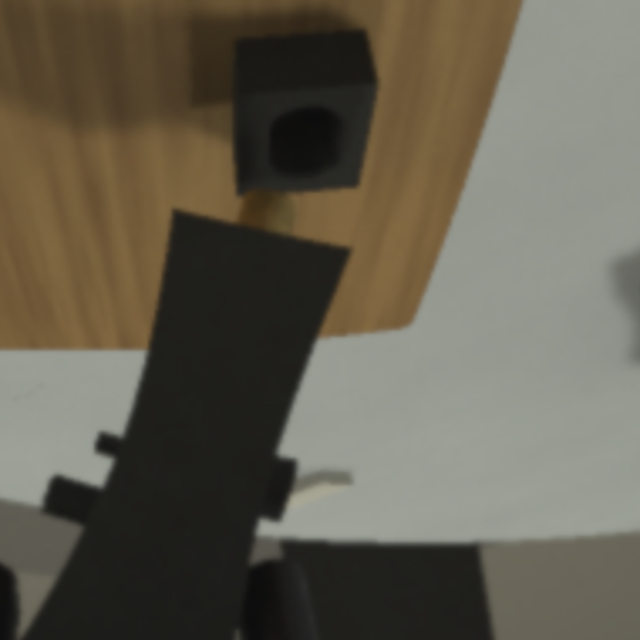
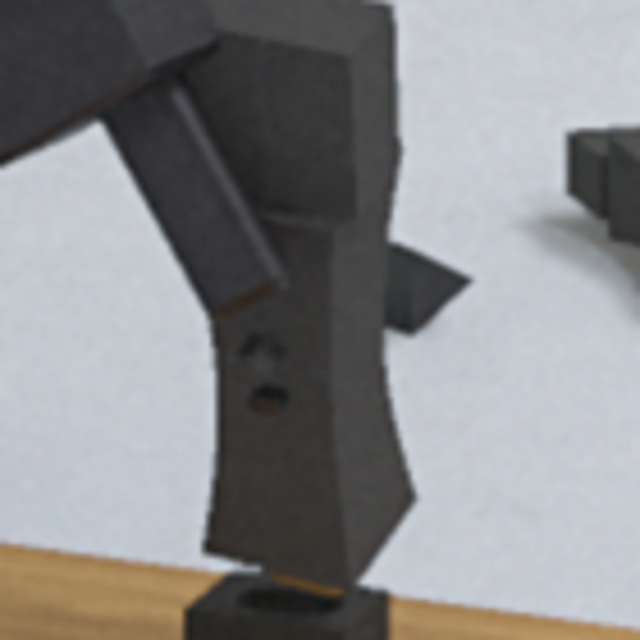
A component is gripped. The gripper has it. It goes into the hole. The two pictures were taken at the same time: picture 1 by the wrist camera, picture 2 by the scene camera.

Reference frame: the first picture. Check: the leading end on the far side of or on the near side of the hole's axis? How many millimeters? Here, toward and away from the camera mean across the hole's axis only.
4 mm to the far side

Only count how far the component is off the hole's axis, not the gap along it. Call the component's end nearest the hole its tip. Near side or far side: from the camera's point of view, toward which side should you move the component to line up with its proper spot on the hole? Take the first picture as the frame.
Near side
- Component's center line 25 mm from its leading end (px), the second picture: [301, 379]
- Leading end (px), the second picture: [312, 573]
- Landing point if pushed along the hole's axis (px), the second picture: [313, 616]
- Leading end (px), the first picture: [268, 211]
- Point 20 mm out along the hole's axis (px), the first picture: [329, 322]
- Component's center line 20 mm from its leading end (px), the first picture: [216, 394]

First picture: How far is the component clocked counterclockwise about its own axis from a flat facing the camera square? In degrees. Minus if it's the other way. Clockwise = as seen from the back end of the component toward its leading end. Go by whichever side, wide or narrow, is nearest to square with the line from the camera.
+1
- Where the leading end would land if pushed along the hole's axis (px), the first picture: [264, 172]
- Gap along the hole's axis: 5 mm

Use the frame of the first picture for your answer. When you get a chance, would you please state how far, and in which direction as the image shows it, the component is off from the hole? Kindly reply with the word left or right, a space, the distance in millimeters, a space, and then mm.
left 4 mm

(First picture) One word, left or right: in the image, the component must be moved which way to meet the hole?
right
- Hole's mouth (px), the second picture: [287, 599]
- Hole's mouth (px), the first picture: [303, 145]

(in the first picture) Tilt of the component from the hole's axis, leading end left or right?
Right

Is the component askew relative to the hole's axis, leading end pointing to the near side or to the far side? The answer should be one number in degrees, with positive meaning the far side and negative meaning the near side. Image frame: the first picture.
-3

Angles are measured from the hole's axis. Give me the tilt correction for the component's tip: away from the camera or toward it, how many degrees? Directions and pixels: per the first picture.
Away from the camera, 3°
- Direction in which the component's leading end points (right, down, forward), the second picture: [0.05, 0.85, 0.53]

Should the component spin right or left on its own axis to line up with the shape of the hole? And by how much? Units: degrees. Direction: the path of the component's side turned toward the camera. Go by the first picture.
4° left
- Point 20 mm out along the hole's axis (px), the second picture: [284, 419]
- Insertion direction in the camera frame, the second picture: [0.01, 0.97, 0.24]

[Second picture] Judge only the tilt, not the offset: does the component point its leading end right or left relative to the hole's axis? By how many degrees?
2° right

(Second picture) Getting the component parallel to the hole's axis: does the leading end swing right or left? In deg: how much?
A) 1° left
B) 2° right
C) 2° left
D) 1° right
C
